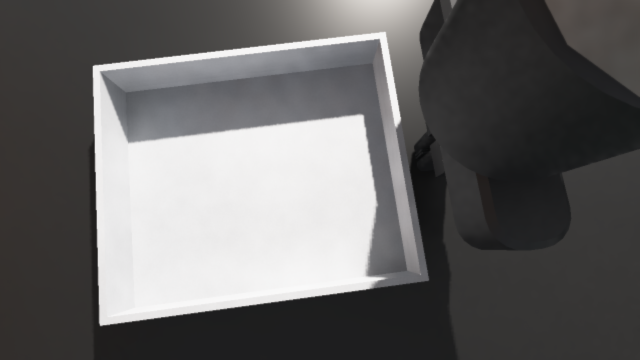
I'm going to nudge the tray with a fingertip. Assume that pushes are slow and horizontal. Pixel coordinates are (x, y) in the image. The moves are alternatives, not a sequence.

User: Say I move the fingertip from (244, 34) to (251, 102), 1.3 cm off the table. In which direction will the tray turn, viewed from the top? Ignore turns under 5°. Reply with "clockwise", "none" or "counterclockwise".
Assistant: none

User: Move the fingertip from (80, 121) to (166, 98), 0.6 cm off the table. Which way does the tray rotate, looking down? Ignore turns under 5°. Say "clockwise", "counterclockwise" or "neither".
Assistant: clockwise

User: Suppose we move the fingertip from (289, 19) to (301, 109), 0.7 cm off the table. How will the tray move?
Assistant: It slides, and turns clockwise by about 10° (seen from above).

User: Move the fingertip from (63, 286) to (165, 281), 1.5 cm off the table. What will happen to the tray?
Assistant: It slides, and turns counterclockwise by about 10° (seen from above).

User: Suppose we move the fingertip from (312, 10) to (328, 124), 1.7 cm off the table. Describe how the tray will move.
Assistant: It slides, and turns clockwise by about 15° (seen from above).

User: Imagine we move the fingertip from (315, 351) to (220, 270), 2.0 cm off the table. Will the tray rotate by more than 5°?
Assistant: Yes.

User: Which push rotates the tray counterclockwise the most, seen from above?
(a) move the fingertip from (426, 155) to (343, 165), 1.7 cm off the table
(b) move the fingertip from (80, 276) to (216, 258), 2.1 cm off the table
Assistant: (b)
